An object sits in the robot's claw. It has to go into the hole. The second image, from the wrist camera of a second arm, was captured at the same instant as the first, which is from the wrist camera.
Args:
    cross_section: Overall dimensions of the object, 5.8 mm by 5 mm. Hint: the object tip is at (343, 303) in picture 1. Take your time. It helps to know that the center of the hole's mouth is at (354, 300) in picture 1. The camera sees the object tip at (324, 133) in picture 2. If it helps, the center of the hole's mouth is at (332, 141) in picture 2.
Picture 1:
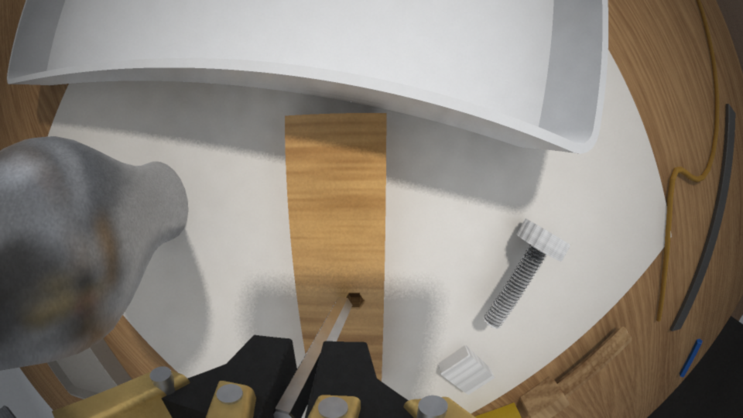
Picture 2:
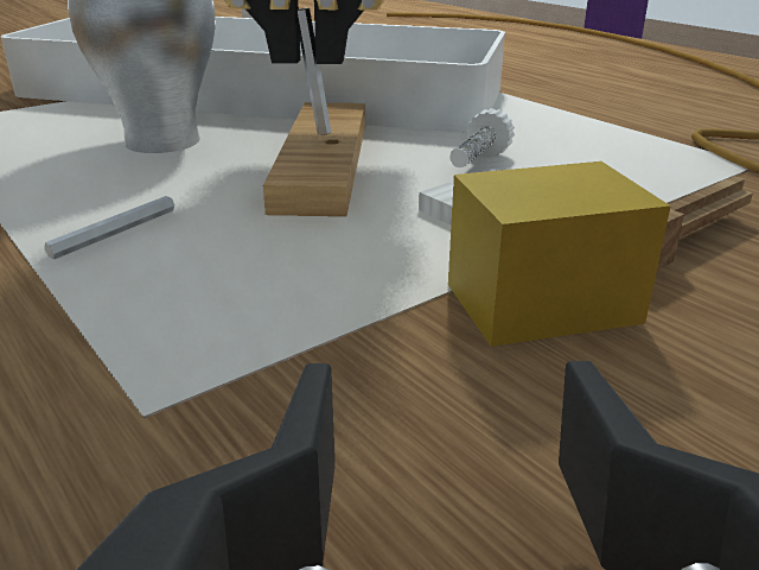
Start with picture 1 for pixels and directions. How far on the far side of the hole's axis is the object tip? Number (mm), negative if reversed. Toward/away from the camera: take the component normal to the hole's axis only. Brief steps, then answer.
Picture 1: tip at (343, 303), hole at (354, 300)
Picture 2: tip at (324, 133), hole at (332, 141)
Let g be the gap along the axis, d the offset away from picture 1's camera, and s the offset to the right in picture 1
s ≈ -3.2 mm
In picture 1 it looks 1.3 mm out along the axis: 0.54 g + 0.84 d + 0.03 s = 1.3
In picture 2 it looks 3.1 mm out along the axis: 0.95 g - 0.3 d - 0.08 s = 3.1
Solving: g = 2.9 mm, d = -0.2 mm
Answer: -0.2
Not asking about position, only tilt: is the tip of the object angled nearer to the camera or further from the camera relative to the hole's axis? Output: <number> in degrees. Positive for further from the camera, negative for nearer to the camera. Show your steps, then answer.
Tip at (343, 303)
30 mm back along its center line: (312, 364)
If it were straight, that would be at (332, 372)
The difference has a component of 3.5 px nearer to the camera
At about 2.89 px/mm, that's 3.5 / 2.89 = 1.2 mm
Its rear end leans asin(1.2 / 30) = 2° that way, so its tip points further from the camera
Answer: 2
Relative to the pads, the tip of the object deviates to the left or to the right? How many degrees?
9° right
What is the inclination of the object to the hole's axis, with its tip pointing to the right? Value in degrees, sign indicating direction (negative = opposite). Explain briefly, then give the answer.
Tip at (343, 303)
30 mm back along its center line: (312, 364)
If it were straight, that would be at (332, 372)
The difference has a component of 20.8 px to the left
At about 4.43 px/mm, that's 20.8 / 4.43 = 4.7 mm
Its rear end leans asin(4.7 / 30) = 9° that way, so its tip points to the right
Answer: 9
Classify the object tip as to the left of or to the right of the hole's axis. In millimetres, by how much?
3.2 mm left
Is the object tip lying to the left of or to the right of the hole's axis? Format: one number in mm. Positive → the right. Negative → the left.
-3.2
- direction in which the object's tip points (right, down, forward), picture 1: [0.15, -0.18, 0.97]
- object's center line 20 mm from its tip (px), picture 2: (315, 83)
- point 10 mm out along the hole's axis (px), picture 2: (331, 116)
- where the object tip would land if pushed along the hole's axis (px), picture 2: (324, 140)
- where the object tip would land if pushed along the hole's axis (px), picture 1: (344, 299)
